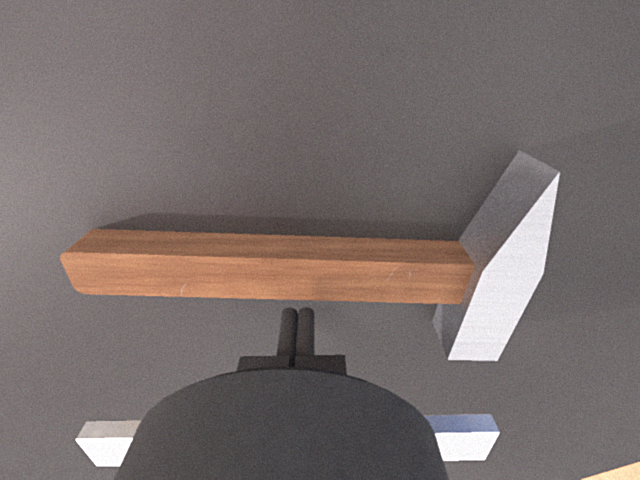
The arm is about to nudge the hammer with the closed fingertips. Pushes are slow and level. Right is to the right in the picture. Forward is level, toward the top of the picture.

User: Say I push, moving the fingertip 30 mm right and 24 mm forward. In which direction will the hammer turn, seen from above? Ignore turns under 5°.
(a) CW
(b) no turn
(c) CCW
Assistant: a

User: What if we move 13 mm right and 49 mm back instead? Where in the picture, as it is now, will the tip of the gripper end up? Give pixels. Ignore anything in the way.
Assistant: [327, 384]

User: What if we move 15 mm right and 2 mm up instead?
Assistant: [331, 319]

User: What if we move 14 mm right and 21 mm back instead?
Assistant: [330, 348]
